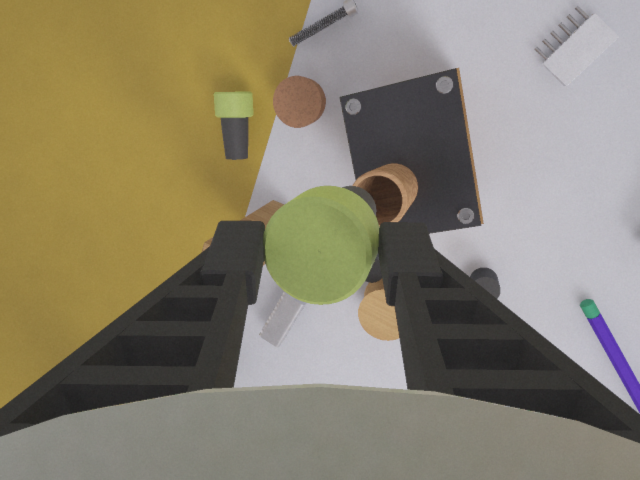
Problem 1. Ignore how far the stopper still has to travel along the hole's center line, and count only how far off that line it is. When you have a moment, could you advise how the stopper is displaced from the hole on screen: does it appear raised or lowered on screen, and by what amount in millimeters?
Raised, 1.7 mm
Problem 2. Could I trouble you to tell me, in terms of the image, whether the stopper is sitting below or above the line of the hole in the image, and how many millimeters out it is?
Above, 1.7 mm
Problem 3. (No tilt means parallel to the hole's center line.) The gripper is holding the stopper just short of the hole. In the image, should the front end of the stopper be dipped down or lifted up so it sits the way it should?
down
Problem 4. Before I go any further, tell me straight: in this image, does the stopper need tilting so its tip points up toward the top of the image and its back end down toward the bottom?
No
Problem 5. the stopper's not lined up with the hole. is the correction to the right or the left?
to the right
